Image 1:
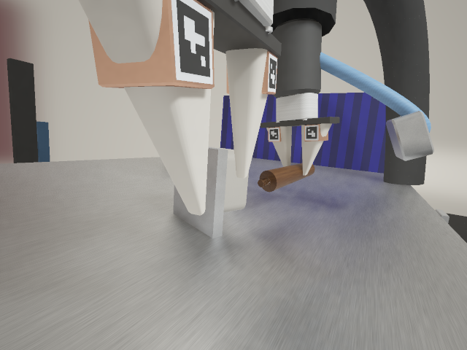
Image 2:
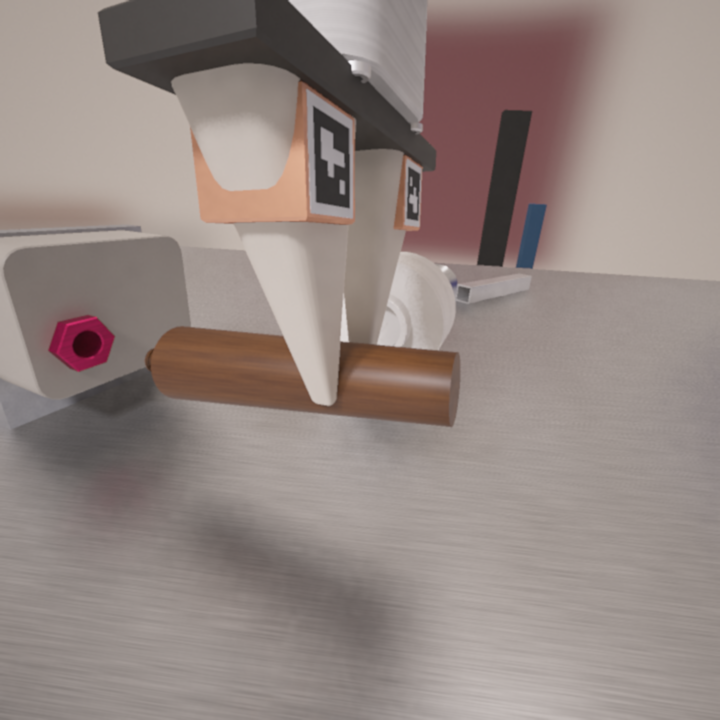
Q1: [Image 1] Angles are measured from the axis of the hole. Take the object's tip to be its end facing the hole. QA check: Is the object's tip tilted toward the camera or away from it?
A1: The tip is tilted 2.1° toward the camera.
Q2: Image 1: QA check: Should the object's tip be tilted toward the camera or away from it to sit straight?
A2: The tip should be tilted 2.1° away from the camera.
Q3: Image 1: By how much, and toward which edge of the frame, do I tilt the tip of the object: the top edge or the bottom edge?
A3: 7.8° toward the top edge
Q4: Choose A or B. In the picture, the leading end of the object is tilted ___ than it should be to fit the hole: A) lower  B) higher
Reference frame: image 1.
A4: A
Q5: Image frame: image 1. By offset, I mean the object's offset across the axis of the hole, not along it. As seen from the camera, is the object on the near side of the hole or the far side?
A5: far
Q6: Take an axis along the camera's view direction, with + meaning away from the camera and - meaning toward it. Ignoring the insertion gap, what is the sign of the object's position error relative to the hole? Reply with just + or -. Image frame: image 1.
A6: +
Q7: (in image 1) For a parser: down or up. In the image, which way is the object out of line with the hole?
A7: up
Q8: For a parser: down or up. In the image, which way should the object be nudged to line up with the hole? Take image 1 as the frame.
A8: down
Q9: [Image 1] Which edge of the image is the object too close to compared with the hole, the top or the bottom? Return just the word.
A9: top
